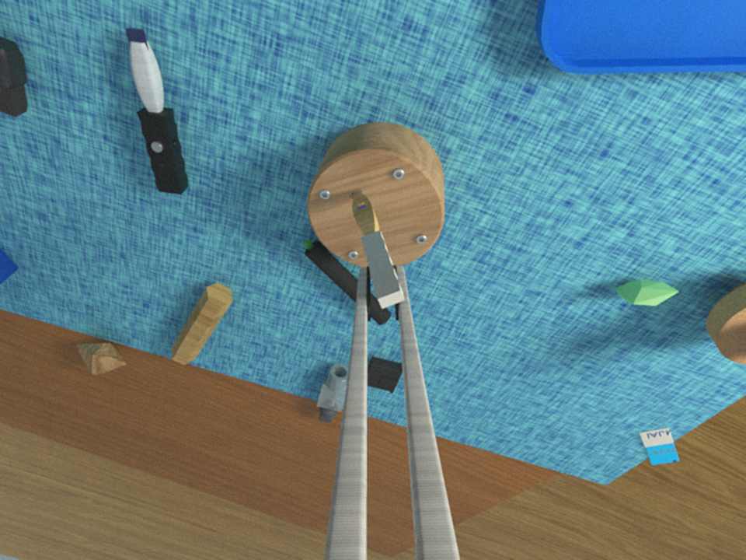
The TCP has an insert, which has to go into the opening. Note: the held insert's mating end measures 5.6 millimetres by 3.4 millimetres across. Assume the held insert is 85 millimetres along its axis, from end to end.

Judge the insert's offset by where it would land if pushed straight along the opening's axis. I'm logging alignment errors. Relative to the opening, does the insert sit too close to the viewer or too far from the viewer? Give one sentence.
It sits too close to the viewer.

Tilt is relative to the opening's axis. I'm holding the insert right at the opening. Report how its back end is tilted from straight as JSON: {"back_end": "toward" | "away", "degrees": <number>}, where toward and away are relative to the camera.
{"back_end": "toward", "degrees": 10}

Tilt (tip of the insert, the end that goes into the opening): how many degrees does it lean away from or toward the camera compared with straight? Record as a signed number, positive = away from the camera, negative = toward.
10°

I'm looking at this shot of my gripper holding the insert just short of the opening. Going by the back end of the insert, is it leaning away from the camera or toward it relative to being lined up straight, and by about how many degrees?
Toward the camera, 10°

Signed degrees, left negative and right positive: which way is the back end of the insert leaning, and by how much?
+13°

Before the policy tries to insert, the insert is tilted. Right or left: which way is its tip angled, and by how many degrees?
Left, 13 degrees

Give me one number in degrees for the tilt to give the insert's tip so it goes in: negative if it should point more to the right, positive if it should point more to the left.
-13°

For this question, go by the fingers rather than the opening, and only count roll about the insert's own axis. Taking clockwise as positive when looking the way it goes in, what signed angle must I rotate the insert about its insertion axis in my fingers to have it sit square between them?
18°

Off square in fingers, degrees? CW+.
-18°

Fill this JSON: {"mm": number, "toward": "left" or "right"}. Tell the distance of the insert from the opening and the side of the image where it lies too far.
{"mm": 0.9, "toward": "right"}

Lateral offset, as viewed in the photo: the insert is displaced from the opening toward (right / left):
Right

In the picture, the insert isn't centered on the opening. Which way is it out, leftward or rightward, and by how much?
Rightward, 0.9 mm
